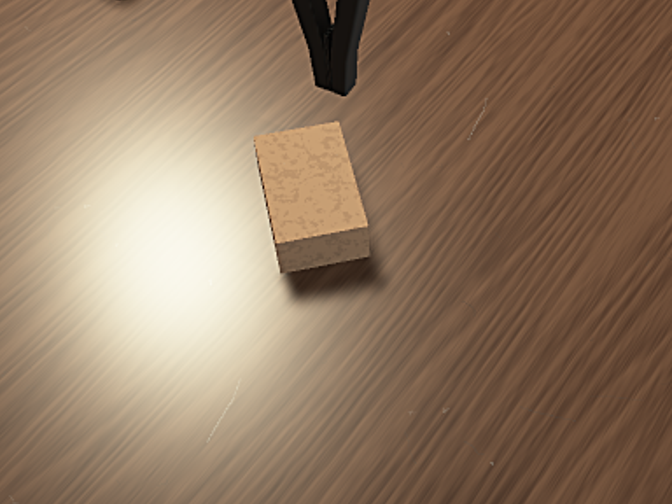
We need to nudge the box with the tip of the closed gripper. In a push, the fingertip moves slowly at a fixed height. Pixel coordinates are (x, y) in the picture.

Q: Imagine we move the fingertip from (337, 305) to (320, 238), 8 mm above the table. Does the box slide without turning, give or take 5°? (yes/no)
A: yes
